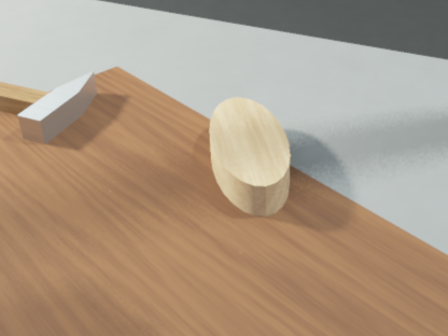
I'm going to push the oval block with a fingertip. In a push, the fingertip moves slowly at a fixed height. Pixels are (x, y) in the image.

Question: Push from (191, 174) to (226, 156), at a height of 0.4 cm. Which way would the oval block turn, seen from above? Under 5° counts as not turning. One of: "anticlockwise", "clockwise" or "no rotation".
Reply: clockwise
